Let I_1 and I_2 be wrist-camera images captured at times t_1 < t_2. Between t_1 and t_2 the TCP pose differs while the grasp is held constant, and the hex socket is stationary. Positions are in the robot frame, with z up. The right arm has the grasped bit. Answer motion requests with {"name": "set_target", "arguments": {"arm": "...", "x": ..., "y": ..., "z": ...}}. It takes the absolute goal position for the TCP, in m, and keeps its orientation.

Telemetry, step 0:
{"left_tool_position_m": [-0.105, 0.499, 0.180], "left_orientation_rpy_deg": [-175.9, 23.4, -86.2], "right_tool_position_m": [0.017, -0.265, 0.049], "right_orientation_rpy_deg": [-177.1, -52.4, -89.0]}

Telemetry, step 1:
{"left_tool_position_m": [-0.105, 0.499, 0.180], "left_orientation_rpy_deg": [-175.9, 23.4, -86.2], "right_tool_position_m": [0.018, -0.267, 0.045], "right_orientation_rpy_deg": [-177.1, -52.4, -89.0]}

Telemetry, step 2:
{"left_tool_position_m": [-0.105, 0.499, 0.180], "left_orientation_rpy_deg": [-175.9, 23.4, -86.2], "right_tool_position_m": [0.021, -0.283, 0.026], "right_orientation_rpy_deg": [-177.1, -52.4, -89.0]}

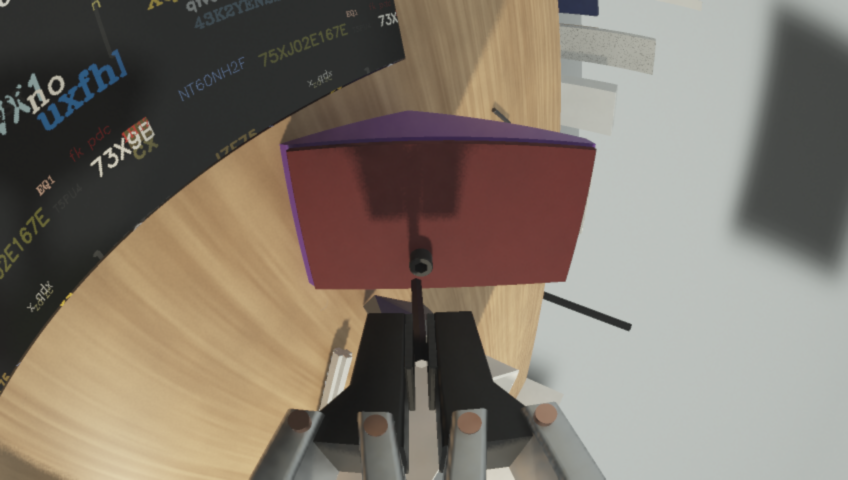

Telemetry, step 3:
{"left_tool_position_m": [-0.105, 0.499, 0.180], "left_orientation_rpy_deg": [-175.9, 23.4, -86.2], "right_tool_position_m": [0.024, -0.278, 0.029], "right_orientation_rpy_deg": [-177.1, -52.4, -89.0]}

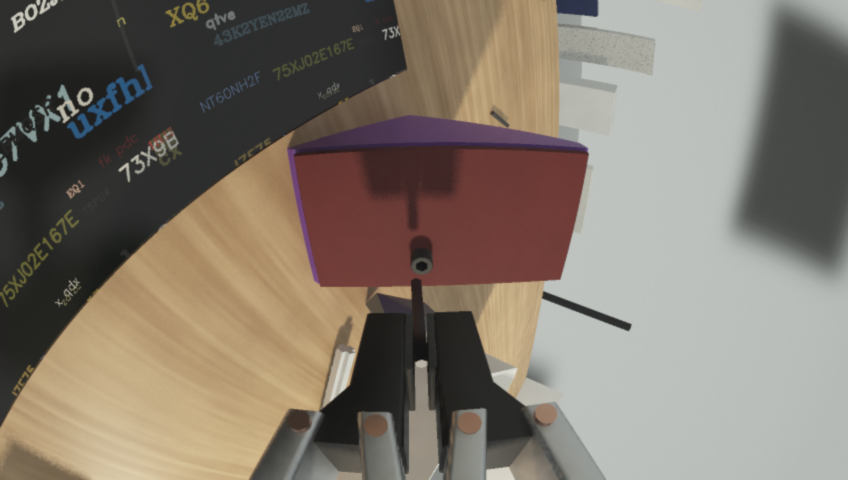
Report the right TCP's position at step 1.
[0.018, -0.267, 0.045]
